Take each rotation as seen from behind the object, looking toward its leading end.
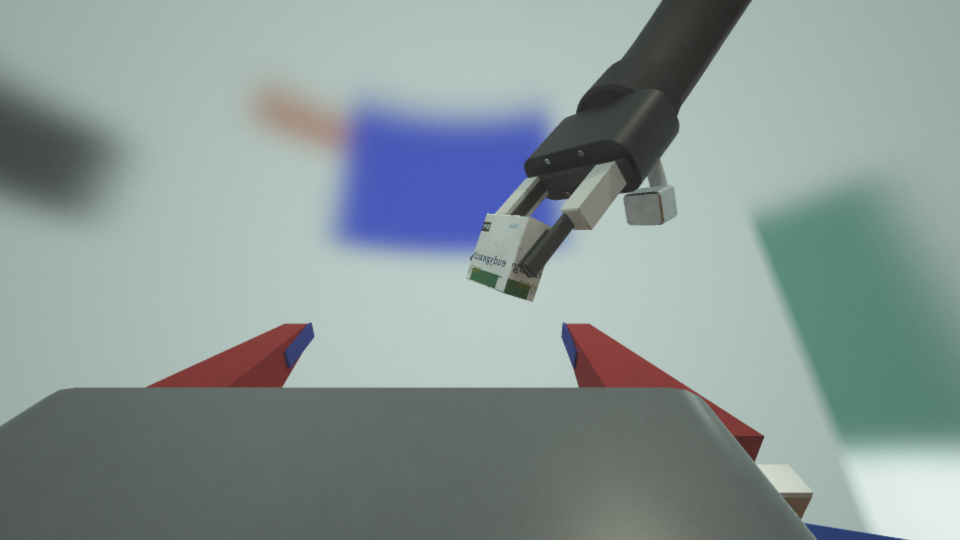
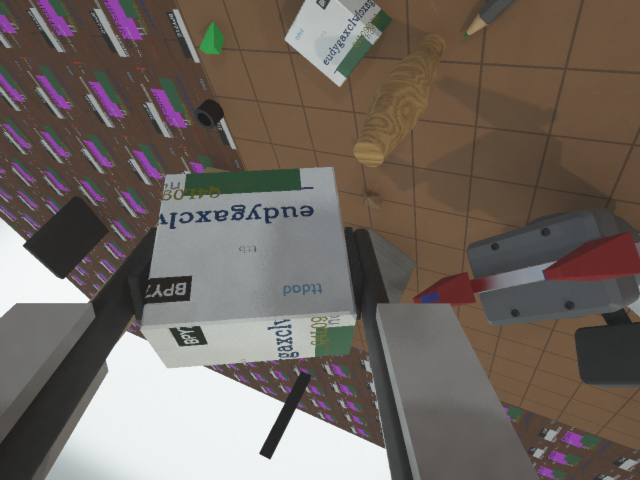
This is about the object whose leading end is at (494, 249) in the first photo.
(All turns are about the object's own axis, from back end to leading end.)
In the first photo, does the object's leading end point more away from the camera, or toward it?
Toward
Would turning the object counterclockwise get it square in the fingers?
No
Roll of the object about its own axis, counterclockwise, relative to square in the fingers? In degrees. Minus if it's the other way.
+5
